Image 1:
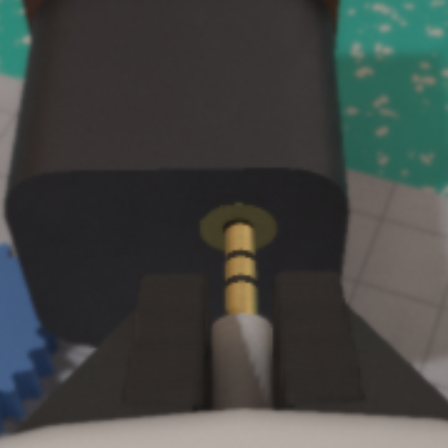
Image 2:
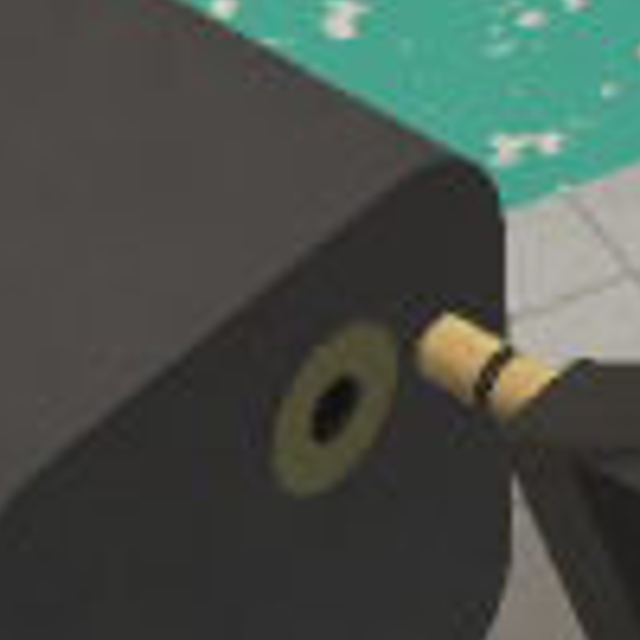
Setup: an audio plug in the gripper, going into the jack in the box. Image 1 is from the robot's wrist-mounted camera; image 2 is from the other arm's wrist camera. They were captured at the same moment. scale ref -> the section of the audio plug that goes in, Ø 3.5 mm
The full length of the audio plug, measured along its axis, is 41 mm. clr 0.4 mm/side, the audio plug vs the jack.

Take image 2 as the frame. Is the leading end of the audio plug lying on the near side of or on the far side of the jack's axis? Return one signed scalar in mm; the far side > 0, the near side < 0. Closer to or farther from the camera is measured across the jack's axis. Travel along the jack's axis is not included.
-6.6
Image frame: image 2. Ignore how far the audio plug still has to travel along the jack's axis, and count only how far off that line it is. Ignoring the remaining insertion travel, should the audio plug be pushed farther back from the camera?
Yes.
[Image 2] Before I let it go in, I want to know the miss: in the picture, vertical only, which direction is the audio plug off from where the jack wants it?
Up
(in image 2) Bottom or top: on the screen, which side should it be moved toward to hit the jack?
bottom
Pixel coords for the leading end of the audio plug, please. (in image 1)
(240, 230)
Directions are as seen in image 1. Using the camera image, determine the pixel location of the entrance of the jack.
(238, 228)
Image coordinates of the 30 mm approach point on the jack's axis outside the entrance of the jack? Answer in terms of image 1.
(240, 438)
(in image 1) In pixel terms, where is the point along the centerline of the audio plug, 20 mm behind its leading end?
(242, 377)
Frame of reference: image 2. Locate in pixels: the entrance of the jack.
(335, 408)
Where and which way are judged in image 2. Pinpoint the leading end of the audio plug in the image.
(432, 341)
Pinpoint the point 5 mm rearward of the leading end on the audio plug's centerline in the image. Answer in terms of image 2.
(507, 384)
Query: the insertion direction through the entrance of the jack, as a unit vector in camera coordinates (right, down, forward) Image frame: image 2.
[-0.78, -0.51, 0.36]
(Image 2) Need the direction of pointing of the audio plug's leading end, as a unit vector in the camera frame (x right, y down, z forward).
[-0.79, -0.51, 0.35]
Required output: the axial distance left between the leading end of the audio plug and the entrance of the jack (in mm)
7.0 mm
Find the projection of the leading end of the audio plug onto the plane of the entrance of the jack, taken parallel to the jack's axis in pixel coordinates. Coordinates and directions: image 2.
(330, 283)
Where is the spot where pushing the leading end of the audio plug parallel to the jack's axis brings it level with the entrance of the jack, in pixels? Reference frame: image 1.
(239, 185)
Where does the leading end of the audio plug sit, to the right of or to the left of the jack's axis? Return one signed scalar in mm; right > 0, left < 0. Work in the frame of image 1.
0.2
